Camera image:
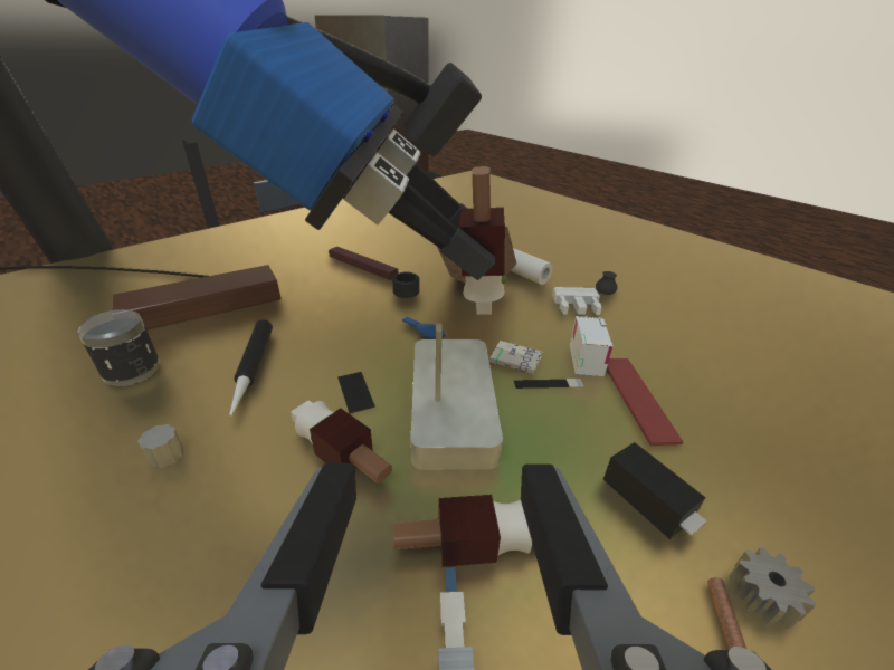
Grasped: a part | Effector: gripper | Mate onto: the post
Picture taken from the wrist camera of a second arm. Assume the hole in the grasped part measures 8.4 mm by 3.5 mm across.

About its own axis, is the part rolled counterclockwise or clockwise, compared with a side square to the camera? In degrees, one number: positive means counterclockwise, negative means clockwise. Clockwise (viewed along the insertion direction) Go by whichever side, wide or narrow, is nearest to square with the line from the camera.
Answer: -1
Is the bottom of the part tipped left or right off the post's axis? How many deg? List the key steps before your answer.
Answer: Bottom at (484, 307)
50 mm back along its center line: (482, 217)
If it were straight, that would be at (491, 215)
The difference has a component of 9.9 px left
At about 2.17 px/mm, that's 9.9 / 2.17 = 4.6 mm
Its top leans asin(4.6 / 50) = 5° that way, so its bottom points right
=> 5° right
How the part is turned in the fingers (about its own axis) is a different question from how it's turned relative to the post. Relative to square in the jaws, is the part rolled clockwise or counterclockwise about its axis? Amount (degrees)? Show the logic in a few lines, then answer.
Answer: Across its bottom, its midline runs from (476, 307) to (491, 307)
Square in the fingers, that would run from (476, 307) to (491, 307)
So it's rolled about 0°
=> 0°
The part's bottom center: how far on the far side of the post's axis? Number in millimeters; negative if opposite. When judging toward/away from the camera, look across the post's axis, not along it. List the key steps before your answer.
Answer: Bottom at (484, 307), post at (438, 327)
Gap along the axis ≈ 10.6 mm
Pushed straight on, it lands at (482, 324)
Its miss has a component of 5.3 px to the far side
Scale that way ≈ 1.02 px/mm
Offset = 5.3 / 1.02 = 5.2 mm
=> 5.2
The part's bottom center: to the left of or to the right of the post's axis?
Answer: right
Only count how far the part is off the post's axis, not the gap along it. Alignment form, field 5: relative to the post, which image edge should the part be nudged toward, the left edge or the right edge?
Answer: Left edge
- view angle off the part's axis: 56°
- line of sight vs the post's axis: 56°
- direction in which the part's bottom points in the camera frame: [0.07, 0.80, 0.60]
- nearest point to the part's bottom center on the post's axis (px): (439, 310)
